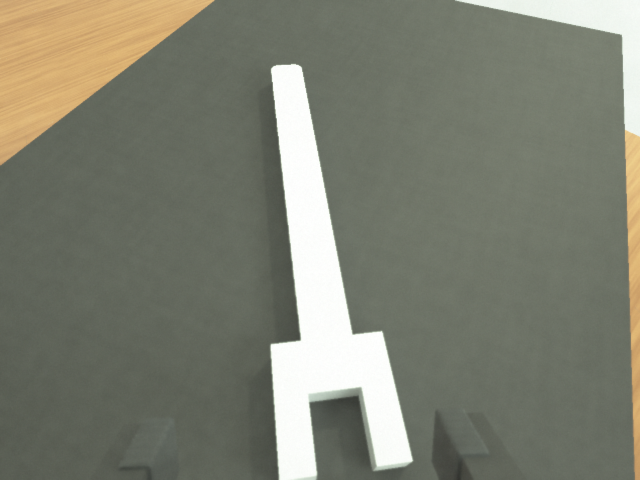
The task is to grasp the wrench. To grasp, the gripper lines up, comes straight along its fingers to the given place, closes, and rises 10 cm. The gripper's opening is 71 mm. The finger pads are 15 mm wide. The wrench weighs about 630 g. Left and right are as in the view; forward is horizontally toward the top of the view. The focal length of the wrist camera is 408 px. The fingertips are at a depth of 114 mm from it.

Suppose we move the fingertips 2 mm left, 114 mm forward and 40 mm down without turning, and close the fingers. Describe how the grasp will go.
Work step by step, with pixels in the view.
Open fingertips: [238, 215] and [374, 213]
Their height above the table: 12 mm
Way in: clear.
The fingers overlap it by 10 mm from their tips.
Width at the pads: 22 mm
Once gripped, the pads press on it about 5° from head-on.
Weight: about 630 g
Center of mass: [308, 222]
The pads can hold that.
Answer: It's held firmly, and lifts cleanly.

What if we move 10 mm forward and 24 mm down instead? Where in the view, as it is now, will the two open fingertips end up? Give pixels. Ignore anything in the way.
[202, 423] and [410, 416]

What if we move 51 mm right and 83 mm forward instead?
[350, 214] and [525, 212]

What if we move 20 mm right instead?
[250, 445] and [503, 436]

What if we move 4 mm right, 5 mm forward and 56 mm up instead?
[123, 351] and [529, 341]
